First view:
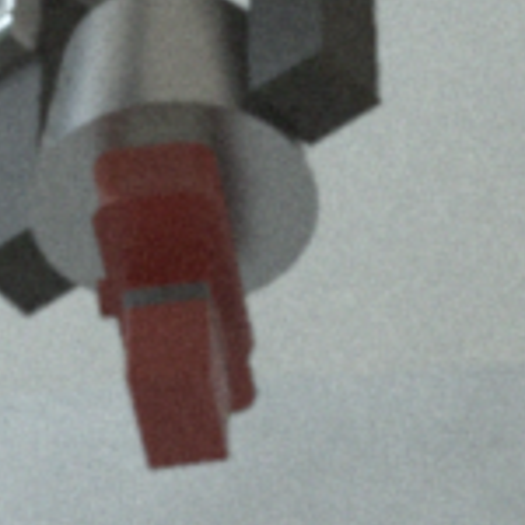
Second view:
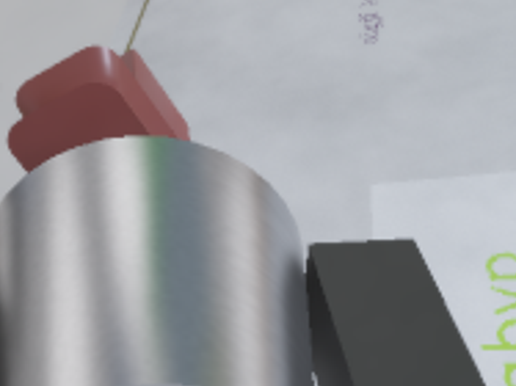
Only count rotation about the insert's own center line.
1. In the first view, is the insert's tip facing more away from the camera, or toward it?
Toward

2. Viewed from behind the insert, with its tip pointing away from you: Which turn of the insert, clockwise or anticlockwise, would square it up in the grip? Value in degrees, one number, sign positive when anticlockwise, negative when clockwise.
-30
